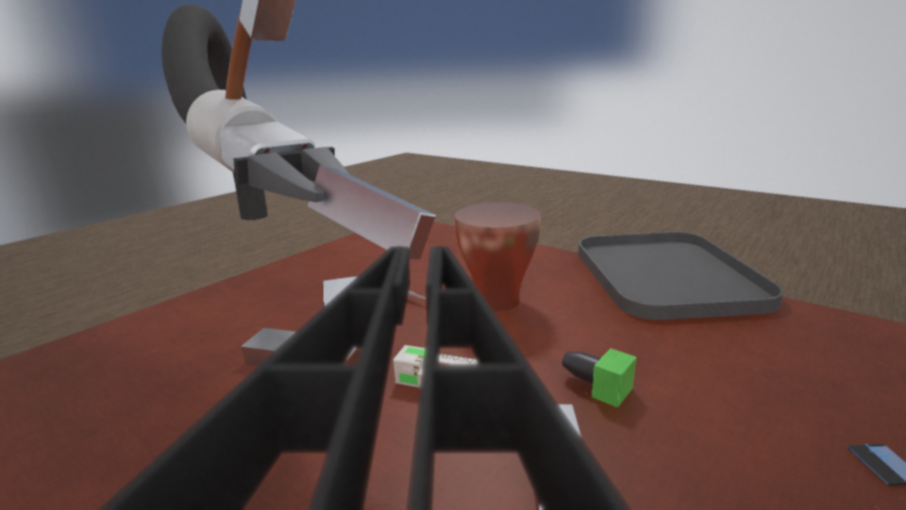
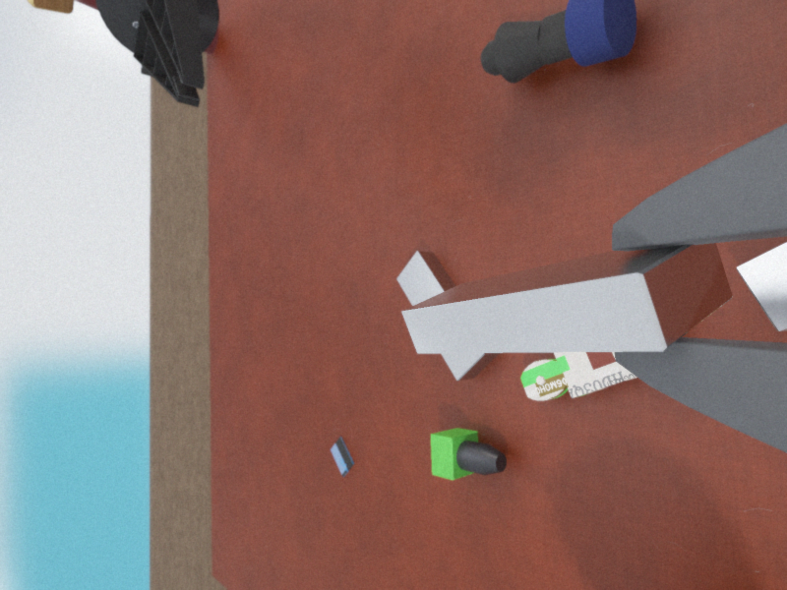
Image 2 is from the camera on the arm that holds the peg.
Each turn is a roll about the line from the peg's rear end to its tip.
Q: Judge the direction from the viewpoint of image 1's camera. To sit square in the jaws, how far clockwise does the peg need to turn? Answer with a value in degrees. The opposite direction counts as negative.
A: -19.6

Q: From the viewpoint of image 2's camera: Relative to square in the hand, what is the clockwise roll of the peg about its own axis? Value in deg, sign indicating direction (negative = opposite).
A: -19.6

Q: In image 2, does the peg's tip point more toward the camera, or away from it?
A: Away

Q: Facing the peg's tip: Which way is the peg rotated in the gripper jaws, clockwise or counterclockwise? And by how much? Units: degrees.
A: Clockwise, 19.6°
